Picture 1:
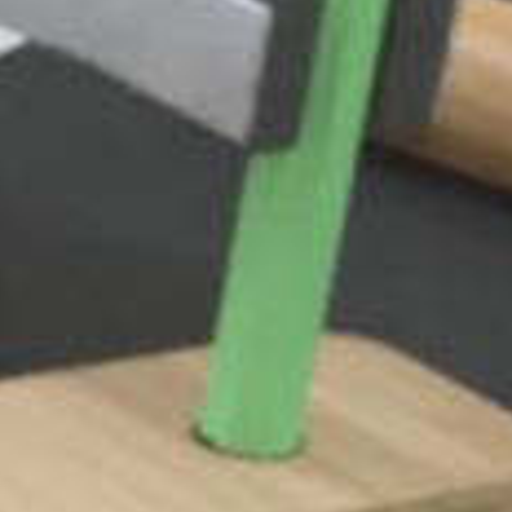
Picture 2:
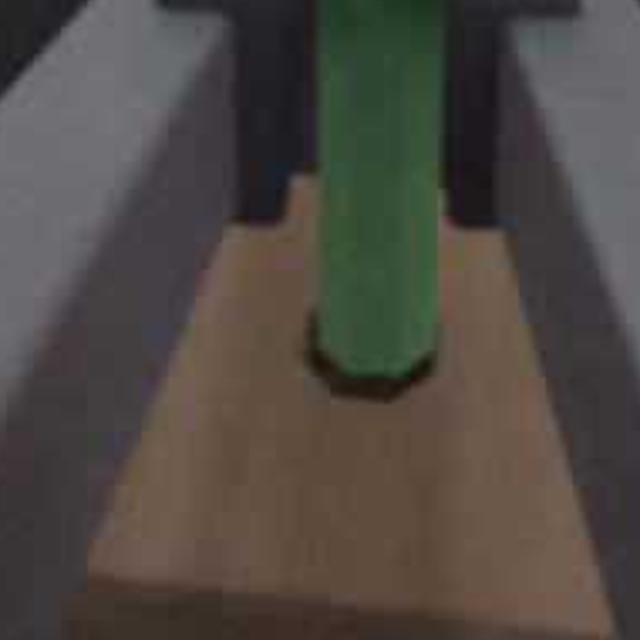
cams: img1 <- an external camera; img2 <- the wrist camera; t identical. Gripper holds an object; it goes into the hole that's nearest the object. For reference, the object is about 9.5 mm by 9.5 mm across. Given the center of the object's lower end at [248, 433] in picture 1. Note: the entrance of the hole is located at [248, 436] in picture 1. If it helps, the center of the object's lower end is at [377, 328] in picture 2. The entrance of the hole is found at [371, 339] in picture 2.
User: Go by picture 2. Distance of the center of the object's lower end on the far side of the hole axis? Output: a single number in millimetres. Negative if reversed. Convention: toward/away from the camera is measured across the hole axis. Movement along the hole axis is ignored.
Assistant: 0.6
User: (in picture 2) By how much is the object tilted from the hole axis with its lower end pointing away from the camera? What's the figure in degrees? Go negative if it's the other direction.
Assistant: -5.6
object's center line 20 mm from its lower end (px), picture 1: [286, 242]
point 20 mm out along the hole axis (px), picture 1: [266, 240]
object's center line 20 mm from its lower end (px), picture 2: [380, 124]
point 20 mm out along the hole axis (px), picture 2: [381, 154]
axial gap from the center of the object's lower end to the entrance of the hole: 0.7 mm
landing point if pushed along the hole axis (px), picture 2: [377, 334]
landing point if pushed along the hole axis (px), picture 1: [248, 439]
